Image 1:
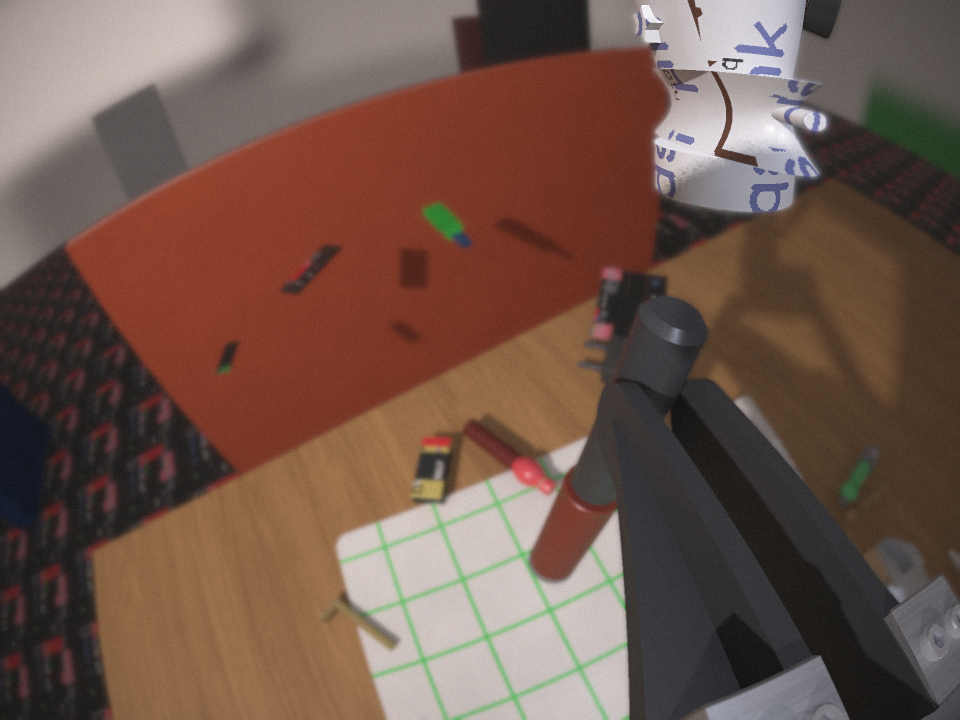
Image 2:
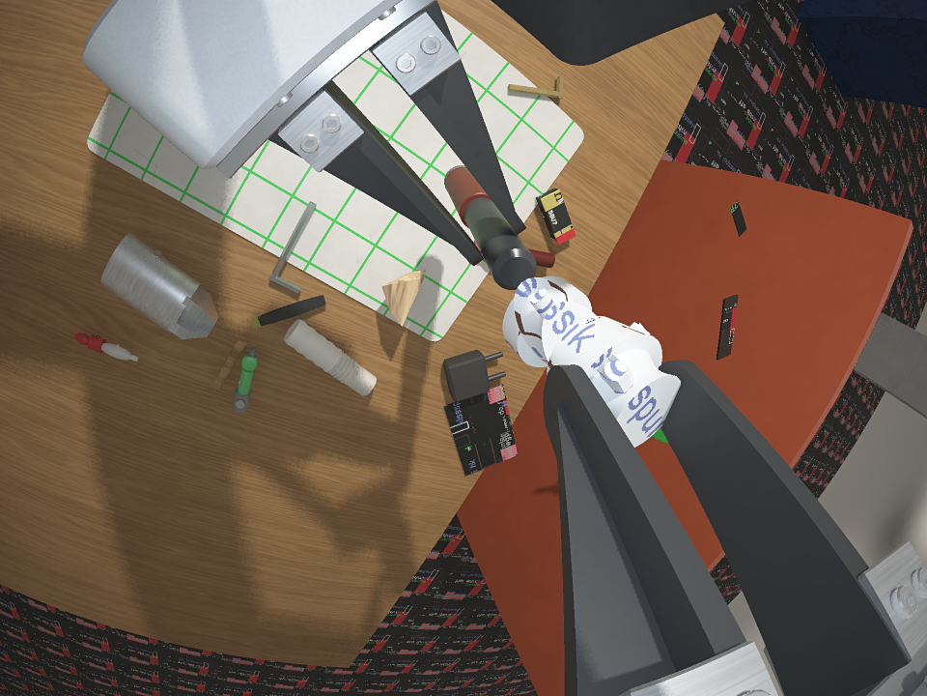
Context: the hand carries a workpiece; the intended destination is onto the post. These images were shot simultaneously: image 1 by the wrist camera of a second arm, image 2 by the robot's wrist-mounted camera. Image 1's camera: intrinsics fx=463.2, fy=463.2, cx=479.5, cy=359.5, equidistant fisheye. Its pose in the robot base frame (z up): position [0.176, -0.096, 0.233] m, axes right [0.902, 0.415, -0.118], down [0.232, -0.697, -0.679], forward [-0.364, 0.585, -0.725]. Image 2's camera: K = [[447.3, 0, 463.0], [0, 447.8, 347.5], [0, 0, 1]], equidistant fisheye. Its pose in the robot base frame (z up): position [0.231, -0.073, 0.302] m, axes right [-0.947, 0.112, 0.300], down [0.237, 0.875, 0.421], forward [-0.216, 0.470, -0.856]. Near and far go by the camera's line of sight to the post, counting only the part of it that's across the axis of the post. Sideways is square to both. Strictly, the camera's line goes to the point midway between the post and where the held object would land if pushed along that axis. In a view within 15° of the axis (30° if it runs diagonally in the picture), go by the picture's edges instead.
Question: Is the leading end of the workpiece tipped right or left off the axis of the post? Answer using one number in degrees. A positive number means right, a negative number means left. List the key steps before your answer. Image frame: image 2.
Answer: Leading end at (540, 315)
30 mm back along its center line: (607, 377)
If it were straight, that would be at (578, 383)
The difference has a component of 29.4 px right
At about 4.29 px/mm, that's 29.4 / 4.29 = 6.9 mm
Its tail end leans asin(6.9 / 30) = 13° that way, so its leading end points left
Answer: -13

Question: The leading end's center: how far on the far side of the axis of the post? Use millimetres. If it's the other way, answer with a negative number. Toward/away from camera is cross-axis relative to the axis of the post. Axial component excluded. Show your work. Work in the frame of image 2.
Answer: Image 2: leading end at (540, 315), post at (516, 272)
Image 1: leading end at (724, 191), post at (677, 312)
Let g be the gap along the axis, d the offset away from image 2's camera, and s the offset to the right in image 2
s ≈ -0.3 mm
In image 2 it looks 13.5 mm out along the axis: 0.51 g + 0.86 d = 13.5
In image 1 it looks 22.7 mm out along the axis: 0.86 g + 0.42 d - 0.28 s = 22.7
Solving: g = 26.2 mm, d = 0.1 mm
Answer: 0.1

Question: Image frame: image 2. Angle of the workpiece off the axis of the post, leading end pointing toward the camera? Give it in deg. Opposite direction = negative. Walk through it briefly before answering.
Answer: If it were straight, the workpiece would be seen about 37° from end-on
It's seen about 46° from end-on
Its tail end leans 46 - 37 = 9° away from the camera, so its leading end points toward the camera
Answer: 9
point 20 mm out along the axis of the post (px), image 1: (713, 222)
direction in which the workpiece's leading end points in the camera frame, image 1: [0.14, 0.81, 0.57]
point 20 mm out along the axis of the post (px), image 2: (534, 302)
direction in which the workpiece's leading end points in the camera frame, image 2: [-0.42, -0.54, 0.73]
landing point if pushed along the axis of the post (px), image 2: (516, 273)
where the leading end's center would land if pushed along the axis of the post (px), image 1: (678, 311)
